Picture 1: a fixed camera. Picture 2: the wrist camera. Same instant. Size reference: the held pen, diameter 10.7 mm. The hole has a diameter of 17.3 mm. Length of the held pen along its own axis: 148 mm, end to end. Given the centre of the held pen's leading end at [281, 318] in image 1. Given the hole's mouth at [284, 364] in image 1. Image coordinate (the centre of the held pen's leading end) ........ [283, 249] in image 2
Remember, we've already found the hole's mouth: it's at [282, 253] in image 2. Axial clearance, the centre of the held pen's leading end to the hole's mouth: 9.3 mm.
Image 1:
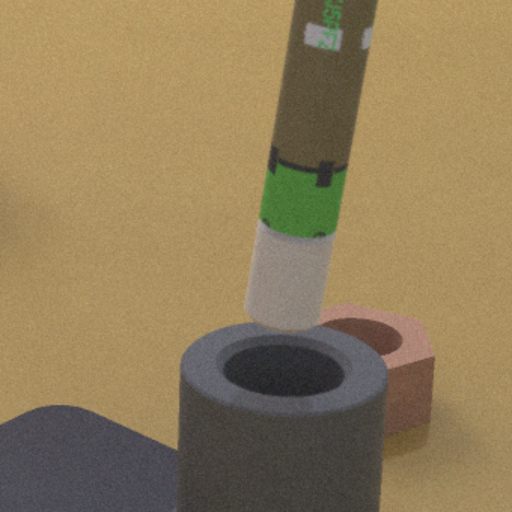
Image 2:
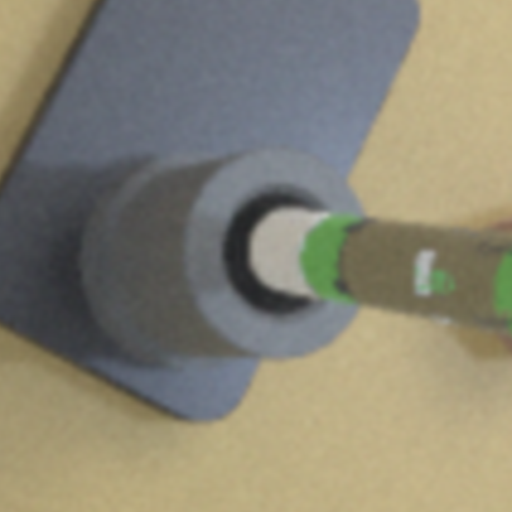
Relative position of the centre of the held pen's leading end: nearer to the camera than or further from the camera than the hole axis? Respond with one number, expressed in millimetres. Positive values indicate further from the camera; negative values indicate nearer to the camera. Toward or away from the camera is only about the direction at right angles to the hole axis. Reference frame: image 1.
-4.4
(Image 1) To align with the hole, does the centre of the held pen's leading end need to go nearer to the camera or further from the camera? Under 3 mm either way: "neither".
further
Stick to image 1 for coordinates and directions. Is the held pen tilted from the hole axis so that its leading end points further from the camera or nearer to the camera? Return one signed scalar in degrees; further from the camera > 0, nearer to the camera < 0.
0
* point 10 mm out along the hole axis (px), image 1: [287, 300]
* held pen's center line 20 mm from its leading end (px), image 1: [304, 186]
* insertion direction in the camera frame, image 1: [-0.01, 0.94, 0.34]
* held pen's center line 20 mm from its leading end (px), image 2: [358, 260]
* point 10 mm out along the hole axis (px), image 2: [316, 250]
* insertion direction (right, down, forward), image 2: [-0.49, -0.02, 0.87]
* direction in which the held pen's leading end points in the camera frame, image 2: [-0.50, -0.13, 0.86]
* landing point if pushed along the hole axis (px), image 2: [253, 252]
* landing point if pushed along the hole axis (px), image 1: [278, 378]
